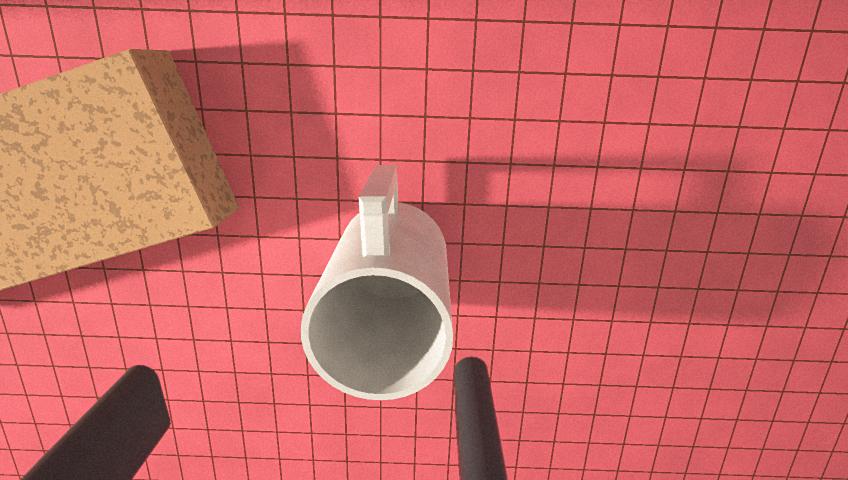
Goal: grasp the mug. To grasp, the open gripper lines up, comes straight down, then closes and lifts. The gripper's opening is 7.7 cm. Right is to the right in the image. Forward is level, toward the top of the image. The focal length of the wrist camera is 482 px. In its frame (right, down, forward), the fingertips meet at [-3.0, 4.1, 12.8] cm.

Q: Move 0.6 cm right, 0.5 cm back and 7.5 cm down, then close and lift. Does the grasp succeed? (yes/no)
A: no

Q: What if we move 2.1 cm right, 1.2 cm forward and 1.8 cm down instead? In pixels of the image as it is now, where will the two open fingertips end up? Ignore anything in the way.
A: [261, 327] and [526, 319]

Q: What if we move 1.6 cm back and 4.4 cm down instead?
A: [236, 355] and [448, 350]

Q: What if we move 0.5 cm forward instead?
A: [161, 381] and [455, 374]

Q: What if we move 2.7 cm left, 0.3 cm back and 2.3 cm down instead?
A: [120, 358] and [364, 352]
